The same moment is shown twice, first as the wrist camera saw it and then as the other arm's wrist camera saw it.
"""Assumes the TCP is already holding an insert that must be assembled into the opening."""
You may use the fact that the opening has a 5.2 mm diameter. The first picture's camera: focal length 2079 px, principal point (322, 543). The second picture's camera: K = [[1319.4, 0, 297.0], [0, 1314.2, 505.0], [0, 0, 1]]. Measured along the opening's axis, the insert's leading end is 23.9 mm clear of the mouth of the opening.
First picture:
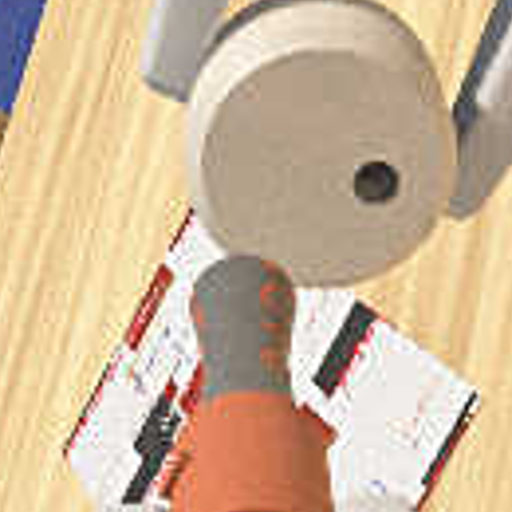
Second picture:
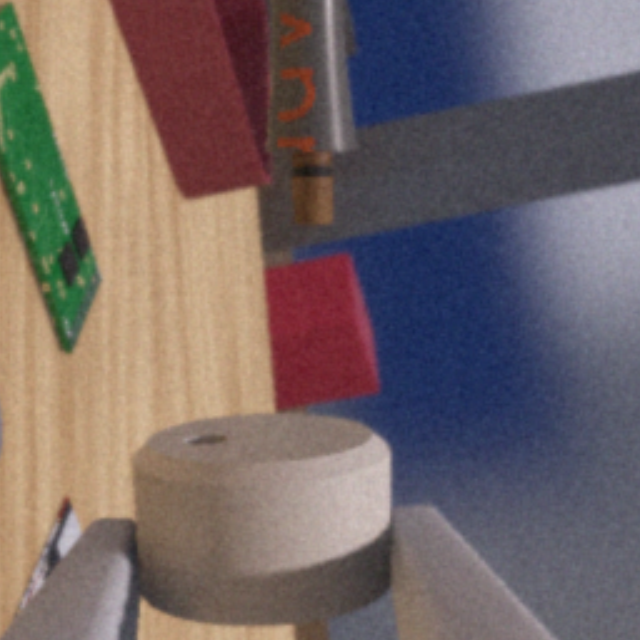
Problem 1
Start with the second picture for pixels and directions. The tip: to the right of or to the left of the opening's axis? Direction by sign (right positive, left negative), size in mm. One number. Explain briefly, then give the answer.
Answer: Tip at (313, 223), opening at (206, 439)
Gap along the axis ≈ 23.9 mm
Pushed straight in, it lands at (318, 422)
Its miss has a component of 113.1 px right
Scale that way ≈ 8.39 px/mm
Offset = 113.1 / 8.39 = 13.5 mm
Answer: 13.5
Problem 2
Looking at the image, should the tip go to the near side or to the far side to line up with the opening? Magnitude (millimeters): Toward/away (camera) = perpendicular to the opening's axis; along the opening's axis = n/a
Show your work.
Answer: The second picture: tip at (313, 223), opening at (206, 439)
The first picture: tip at (242, 273), opening at (376, 183)
Let g be the gap along the axis, d the offset away from the second picture's camera, and s the offset to the right in the second picture
s ≈ 13.5 mm
In the second picture it looks 24.7 mm out along the axis: 0.98 g + 0.22 d - 0.01 s = 24.7
In the first picture it looks 5.7 mm out along the axis: 0.34 g + 0.75 d - 0.57 s = 5.7
Solving: g = 23.7 mm, d = 7.1 mm
Answer: near side, 7.1 mm
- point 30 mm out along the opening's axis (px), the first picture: (398, 287)
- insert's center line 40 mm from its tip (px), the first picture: (249, 454)
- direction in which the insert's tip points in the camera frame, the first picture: [-0.05, -0.49, 0.87]
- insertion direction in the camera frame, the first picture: [-0.05, -0.49, 0.87]
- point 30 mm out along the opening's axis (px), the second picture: (192, 175)
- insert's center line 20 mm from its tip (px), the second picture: (308, 43)
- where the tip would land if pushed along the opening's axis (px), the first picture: (238, 191)
